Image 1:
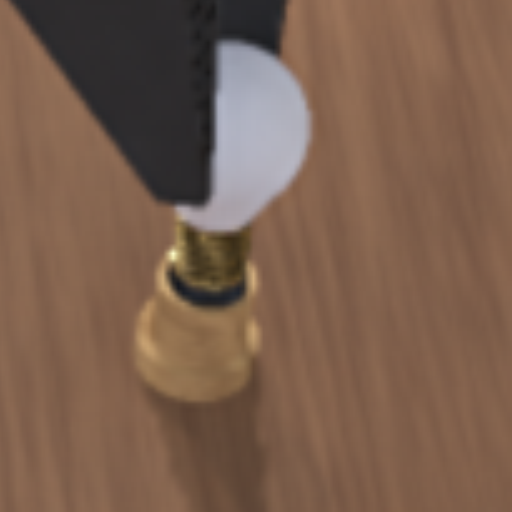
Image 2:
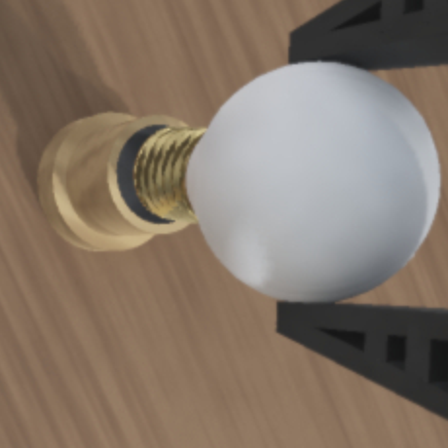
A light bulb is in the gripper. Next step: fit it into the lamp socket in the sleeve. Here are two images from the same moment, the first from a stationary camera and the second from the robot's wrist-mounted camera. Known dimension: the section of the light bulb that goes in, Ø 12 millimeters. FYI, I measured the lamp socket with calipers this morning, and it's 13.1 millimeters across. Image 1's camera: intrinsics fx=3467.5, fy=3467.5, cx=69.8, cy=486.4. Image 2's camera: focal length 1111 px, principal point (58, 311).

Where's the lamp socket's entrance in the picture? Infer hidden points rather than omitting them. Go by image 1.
(208, 277)
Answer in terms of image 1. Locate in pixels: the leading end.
(210, 267)
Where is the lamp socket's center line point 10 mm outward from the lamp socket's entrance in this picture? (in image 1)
(215, 234)
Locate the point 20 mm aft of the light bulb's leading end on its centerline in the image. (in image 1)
(219, 165)
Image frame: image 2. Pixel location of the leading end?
(169, 173)
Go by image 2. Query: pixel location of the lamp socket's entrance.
(160, 174)
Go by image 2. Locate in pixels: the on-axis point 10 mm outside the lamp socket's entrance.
(200, 168)
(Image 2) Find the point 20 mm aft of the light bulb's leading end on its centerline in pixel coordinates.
(270, 181)
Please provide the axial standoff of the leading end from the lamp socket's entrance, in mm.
2.5
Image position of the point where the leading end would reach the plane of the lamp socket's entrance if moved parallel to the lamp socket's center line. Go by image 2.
(160, 174)
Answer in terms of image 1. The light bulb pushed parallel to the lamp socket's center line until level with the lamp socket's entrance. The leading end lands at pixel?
(208, 278)
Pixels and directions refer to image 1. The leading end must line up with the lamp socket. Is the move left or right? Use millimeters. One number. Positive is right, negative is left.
-0.1
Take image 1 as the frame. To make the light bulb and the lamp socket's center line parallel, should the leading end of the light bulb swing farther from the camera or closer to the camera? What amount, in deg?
8° farther
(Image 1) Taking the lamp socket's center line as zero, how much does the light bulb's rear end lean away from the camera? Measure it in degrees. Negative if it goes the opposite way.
8
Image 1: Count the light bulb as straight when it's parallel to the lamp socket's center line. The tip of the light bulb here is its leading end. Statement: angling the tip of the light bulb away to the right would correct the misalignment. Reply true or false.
false
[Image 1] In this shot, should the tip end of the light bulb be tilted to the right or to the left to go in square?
It should be tilted to the left.
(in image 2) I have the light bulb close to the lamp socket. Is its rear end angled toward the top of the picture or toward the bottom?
Bottom
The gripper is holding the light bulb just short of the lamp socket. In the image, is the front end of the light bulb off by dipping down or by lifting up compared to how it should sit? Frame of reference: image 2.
up
